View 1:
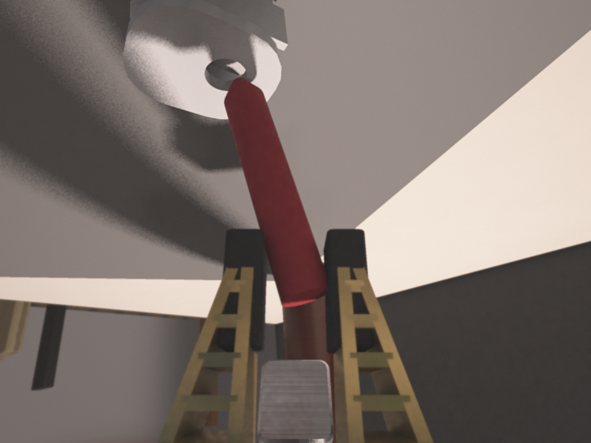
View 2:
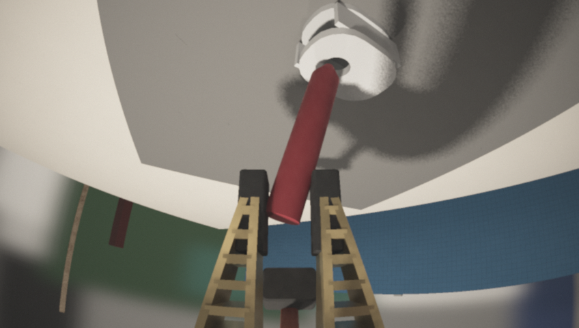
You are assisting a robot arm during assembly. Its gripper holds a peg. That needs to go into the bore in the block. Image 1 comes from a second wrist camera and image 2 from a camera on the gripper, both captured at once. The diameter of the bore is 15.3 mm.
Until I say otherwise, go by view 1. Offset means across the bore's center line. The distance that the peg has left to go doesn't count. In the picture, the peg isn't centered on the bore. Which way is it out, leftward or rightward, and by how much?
Rightward, 4.6 mm
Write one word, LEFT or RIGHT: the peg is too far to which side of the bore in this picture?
RIGHT
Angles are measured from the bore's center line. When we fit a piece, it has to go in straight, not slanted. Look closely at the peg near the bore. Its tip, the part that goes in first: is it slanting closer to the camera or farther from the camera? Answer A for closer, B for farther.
B
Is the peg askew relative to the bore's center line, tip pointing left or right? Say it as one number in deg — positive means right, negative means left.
-11
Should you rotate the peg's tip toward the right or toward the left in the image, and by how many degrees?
Toward the right, 11°
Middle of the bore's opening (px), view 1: (225, 75)
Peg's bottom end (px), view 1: (238, 82)
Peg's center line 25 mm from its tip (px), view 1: (255, 135)
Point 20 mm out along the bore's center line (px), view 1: (226, 119)
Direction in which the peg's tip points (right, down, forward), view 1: [-0.29, -0.87, 0.41]
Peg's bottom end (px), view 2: (328, 66)
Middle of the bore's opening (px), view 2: (336, 67)
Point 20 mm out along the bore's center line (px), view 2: (336, 95)
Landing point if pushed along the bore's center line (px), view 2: (328, 64)
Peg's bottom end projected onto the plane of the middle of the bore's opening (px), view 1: (238, 78)
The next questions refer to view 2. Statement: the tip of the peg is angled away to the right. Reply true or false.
true
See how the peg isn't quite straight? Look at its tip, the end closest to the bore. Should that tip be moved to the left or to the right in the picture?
Left
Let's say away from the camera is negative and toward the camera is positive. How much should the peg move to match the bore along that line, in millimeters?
-2.4 mm
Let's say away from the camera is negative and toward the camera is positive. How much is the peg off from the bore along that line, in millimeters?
+2.4 mm
